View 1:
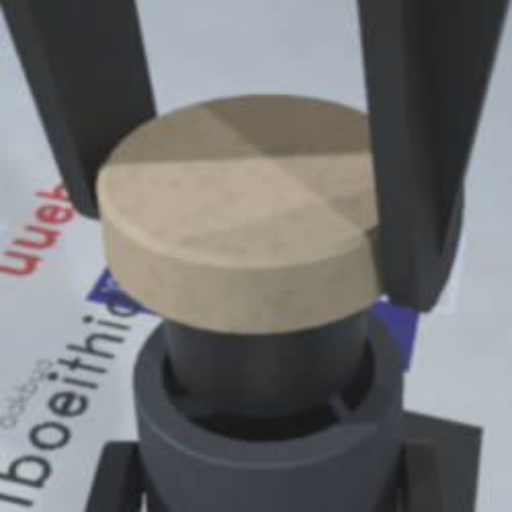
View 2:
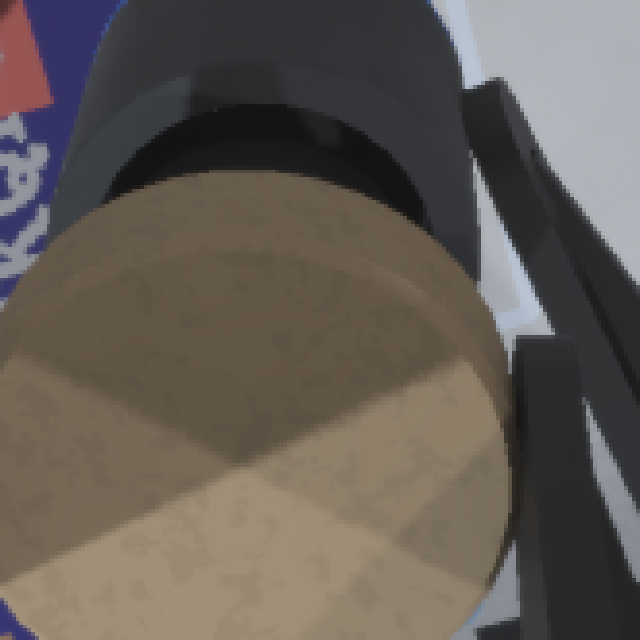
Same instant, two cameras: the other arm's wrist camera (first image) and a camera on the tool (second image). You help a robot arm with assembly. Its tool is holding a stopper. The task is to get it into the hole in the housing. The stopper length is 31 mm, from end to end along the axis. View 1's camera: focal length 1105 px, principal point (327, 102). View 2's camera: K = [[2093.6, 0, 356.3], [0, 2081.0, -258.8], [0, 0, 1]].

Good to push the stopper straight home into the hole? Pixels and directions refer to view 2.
Yes. It's lined up and straight, so push it straight in.
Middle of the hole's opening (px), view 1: (269, 363)
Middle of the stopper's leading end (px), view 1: (267, 348)
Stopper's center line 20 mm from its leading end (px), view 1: (263, 232)
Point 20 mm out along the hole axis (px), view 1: (265, 249)
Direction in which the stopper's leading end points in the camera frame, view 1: [0.00, 0.88, 0.47]
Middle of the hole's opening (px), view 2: (263, 259)
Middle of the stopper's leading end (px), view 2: (260, 277)
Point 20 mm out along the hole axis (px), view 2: (252, 386)
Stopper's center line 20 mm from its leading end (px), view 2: (247, 409)
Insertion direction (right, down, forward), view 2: [0.00, -0.27, 0.96]
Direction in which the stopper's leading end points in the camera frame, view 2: [0.00, -0.27, 0.96]
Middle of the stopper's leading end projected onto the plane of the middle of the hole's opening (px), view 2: (261, 261)
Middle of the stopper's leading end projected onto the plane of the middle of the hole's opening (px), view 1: (267, 364)
